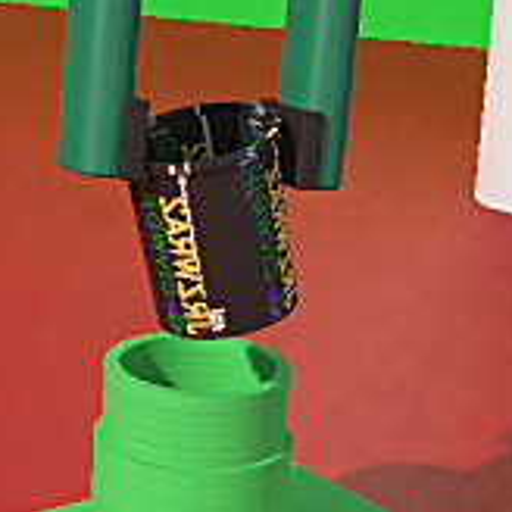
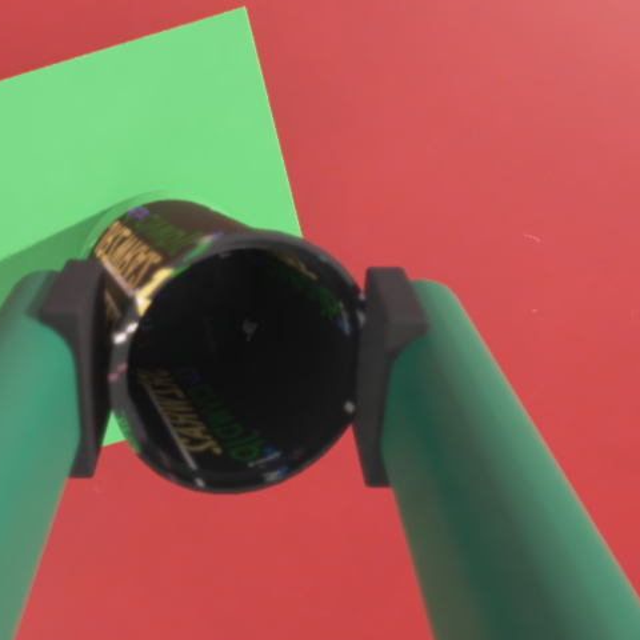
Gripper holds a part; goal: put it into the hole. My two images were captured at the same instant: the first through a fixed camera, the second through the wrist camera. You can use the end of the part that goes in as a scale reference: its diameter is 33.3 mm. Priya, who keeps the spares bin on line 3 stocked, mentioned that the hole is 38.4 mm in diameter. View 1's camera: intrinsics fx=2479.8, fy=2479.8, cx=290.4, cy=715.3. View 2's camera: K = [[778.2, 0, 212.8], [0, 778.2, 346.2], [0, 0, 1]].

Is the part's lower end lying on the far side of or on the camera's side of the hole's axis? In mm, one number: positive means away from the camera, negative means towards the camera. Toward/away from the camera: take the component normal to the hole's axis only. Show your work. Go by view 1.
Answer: View 1: leading end at [227, 308], hole at [197, 363]
View 2: leading end at [170, 289], hole at [170, 339]
Let g be the gap along the axis, d the offset away from view 1's camera, and s the offset to the right in view 1
s ≈ 6.4 mm
In view 1 it looks 13.2 mm out along the axis: 0.94 g + 0.34 d = 13.2
In view 2 it looks -9.4 mm out along the axis: 0.32 g + 0.86 d - 0.39 s = -9.4
Solving: g = 19.6 mm, d = -15.3 mm
Answer: -15.3

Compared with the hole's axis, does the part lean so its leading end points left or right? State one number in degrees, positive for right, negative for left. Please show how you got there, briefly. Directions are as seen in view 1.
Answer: Leading end at [227, 308]
30 mm back along its center line: [206, 188]
If it were straight, that would be at [235, 183]
The difference has a component of 28.4 px left
At about 4.37 px/mm, that's 28.4 / 4.37 = 6.5 mm
Its back end leans asin(6.5 / 30) = 13° that way, so its leading end points right
Answer: 13

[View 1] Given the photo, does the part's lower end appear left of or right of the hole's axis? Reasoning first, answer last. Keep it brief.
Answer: Leading end at [227, 308], hole at [197, 363]
Gap along the axis ≈ 19.7 mm
Pushed straight in, it lands at [223, 387]
Its miss has a component of 26.6 px right
Scale that way ≈ 4.14 px/mm
Offset = 26.6 / 4.14 = 6.4 mm
Answer: right

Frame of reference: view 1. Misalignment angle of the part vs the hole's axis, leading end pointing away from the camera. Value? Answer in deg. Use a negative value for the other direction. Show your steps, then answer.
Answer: If it were straight, the part would be seen about 71° from end-on
It's seen about 67° from end-on
Its back end leans 71 - 67 = 4° towards the camera, so its leading end points away from the camera
Answer: 4
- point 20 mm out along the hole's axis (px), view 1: [202, 284]
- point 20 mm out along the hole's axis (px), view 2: [171, 373]
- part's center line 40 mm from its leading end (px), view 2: [240, 361]
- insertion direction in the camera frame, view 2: [-0.07, -0.33, 0.94]
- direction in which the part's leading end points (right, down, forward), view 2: [-0.30, -0.32, 0.90]
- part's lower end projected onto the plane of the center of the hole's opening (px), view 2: [168, 264]
